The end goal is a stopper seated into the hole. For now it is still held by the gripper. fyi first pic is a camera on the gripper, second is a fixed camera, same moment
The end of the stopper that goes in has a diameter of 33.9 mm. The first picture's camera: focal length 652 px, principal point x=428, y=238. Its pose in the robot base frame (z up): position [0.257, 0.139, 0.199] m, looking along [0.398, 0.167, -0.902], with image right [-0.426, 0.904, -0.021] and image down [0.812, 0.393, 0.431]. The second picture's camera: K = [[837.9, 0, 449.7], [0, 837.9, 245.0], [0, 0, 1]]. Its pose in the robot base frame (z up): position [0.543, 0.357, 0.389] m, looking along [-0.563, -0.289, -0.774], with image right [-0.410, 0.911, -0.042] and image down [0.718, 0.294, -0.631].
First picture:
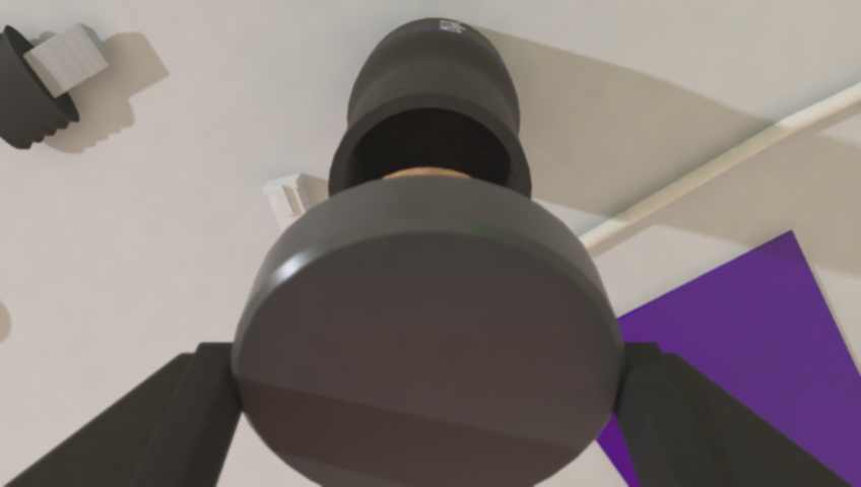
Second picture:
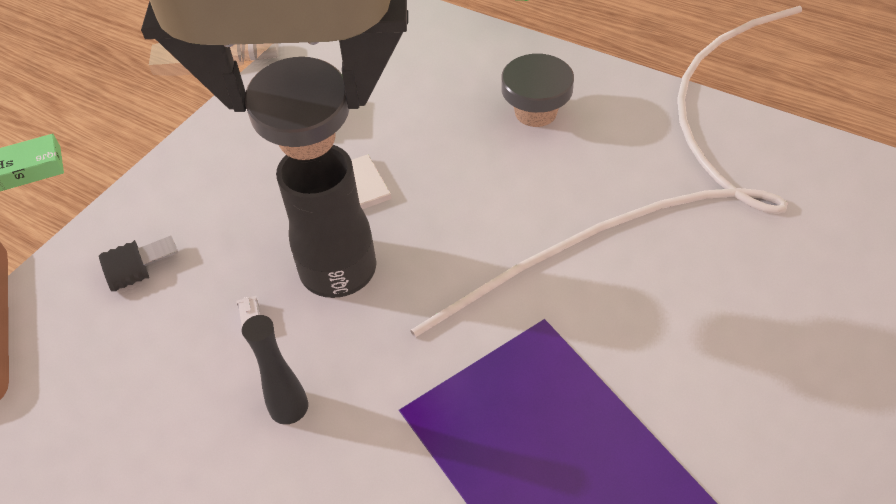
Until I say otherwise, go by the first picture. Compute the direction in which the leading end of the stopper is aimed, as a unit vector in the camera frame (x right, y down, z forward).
[0.00, -0.53, 0.85]

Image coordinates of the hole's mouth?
x=429, y=194

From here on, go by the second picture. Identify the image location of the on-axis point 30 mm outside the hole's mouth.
x=304, y=126

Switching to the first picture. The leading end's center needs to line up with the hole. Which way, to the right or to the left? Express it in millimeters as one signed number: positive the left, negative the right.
0.1

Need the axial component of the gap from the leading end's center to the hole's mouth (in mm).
22.6

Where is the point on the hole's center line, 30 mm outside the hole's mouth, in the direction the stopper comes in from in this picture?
x=425, y=267

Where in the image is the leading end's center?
x=427, y=246

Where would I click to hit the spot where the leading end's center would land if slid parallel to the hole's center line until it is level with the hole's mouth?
x=430, y=194

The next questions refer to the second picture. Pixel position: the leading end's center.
x=306, y=137

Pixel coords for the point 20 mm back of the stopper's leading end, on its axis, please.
x=300, y=110

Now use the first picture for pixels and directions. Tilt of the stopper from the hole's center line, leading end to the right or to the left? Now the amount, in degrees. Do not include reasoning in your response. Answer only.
1.8° left

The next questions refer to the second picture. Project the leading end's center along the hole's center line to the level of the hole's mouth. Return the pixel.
x=314, y=169

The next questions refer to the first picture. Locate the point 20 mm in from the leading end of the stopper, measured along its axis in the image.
x=428, y=325

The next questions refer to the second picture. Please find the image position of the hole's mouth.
x=314, y=169

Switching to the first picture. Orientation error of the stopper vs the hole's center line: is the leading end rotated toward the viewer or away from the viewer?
Toward

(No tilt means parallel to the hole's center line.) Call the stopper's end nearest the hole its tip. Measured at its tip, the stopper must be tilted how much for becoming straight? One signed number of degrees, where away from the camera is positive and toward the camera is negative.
+6.5°
